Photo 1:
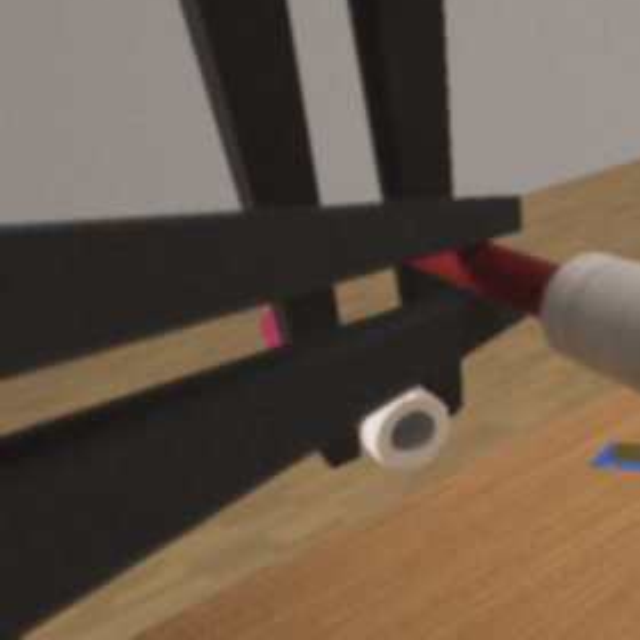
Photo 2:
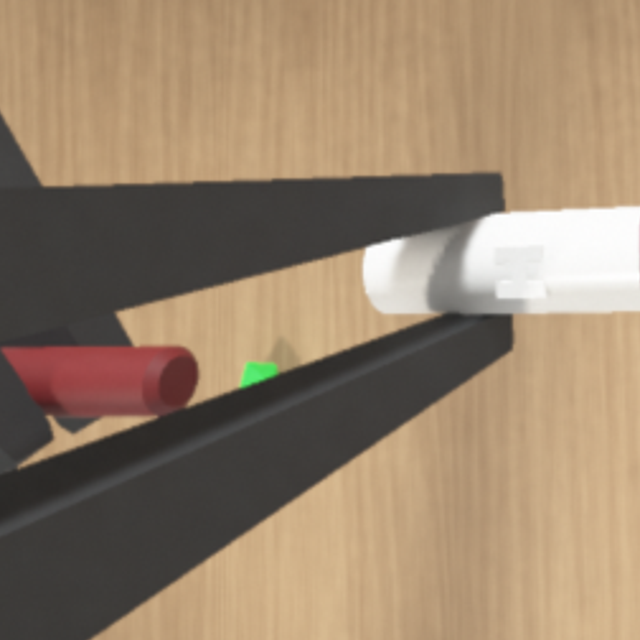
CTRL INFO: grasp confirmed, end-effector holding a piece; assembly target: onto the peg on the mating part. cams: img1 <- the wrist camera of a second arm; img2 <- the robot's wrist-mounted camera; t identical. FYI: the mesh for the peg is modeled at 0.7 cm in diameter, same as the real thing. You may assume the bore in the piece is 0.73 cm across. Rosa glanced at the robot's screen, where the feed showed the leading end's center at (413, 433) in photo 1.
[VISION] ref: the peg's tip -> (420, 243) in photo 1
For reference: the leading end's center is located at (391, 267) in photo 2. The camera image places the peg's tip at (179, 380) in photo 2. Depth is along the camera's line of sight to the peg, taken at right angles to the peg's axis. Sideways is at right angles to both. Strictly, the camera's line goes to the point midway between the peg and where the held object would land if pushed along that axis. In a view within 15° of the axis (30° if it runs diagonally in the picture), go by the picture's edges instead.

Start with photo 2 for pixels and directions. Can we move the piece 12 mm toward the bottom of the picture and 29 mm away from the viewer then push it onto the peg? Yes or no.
No. That move goes the wrong way. Shift the piece 12 mm toward the bottom of the picture and 29 mm toward the viewer. Then push it straight on.

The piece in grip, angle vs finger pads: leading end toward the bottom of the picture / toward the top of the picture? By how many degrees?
0 degrees
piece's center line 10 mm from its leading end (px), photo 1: (391, 415)
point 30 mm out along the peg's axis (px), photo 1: (358, 220)
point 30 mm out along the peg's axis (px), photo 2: (438, 380)
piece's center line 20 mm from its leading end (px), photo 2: (526, 262)
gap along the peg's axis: 3 mm
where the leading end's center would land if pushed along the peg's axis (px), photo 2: (369, 267)
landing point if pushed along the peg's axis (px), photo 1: (421, 439)
